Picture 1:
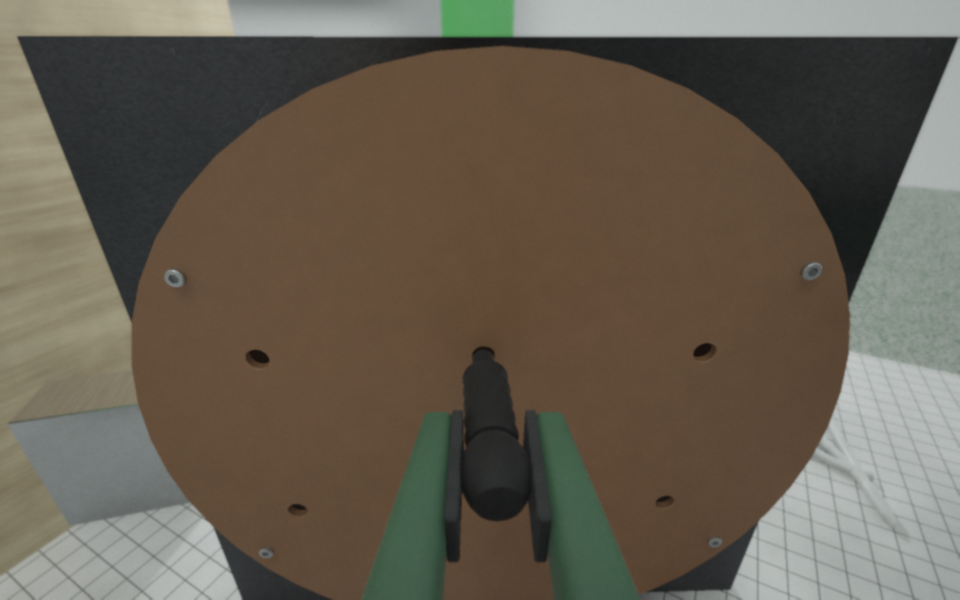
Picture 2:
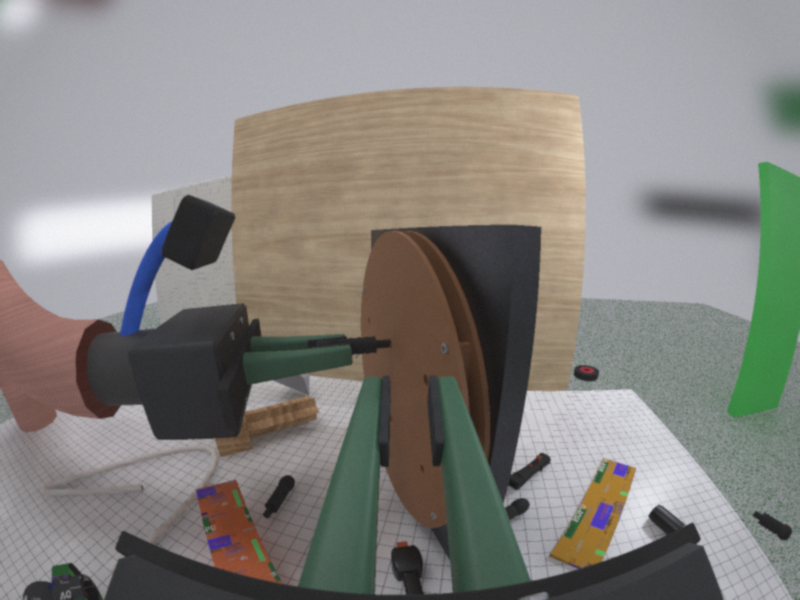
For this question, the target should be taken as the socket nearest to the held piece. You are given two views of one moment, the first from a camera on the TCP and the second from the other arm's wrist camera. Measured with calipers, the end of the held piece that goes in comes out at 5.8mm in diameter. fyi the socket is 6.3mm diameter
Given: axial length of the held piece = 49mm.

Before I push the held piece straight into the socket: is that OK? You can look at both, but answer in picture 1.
Yes. It's lined up and straight, so push it straight in.
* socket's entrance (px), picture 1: [483, 356]
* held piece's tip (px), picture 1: [482, 358]
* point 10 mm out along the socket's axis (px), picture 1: [484, 377]
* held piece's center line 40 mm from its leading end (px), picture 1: [494, 466]
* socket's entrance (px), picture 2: [390, 343]
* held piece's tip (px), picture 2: [388, 343]
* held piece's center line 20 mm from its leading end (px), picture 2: [360, 345]
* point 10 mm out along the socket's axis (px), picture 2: [376, 344]
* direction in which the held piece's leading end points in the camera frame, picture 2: [0.94, -0.04, 0.35]
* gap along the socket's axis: 1.1 mm
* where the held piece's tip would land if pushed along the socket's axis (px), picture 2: [390, 343]
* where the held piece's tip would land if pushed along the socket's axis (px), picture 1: [482, 356]
